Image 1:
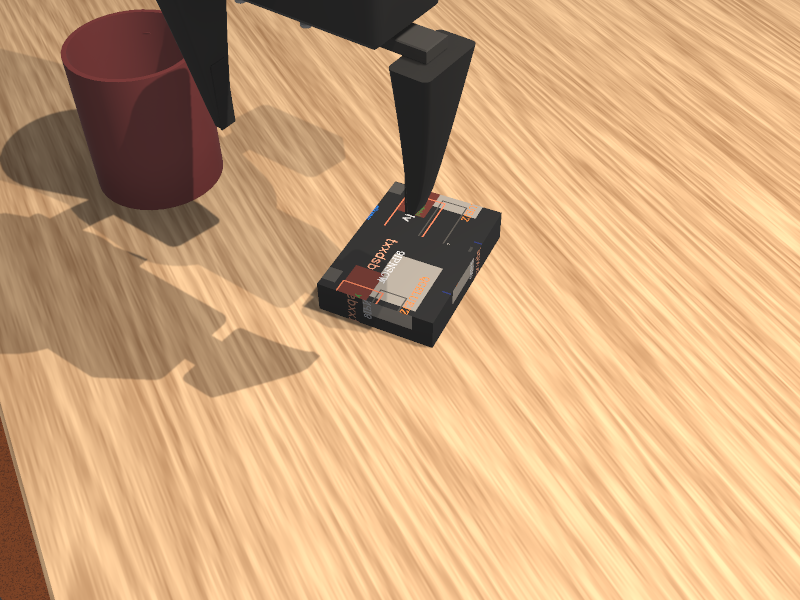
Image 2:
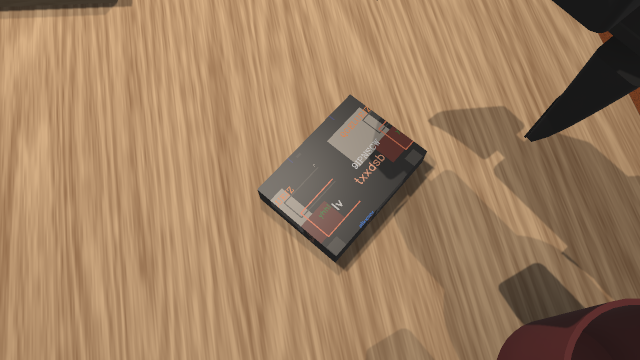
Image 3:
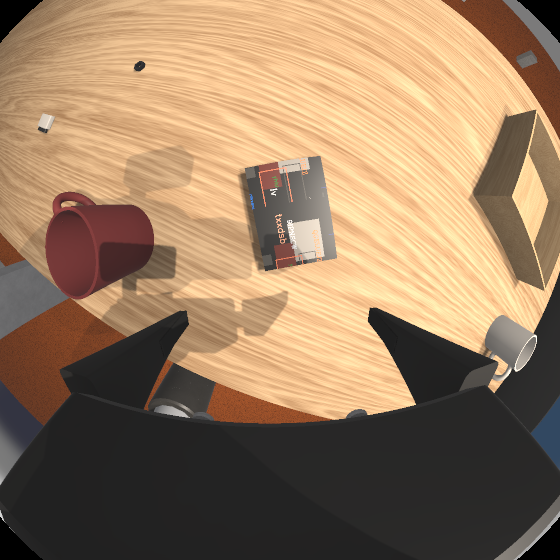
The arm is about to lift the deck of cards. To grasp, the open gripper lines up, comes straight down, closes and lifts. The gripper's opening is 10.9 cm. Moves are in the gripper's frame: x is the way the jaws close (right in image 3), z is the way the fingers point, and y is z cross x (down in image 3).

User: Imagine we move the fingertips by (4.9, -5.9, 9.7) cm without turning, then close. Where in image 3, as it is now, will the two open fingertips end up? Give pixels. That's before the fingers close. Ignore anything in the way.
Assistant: (270, 212) and (380, 215)

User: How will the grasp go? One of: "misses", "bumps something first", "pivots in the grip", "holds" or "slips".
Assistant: bumps something first
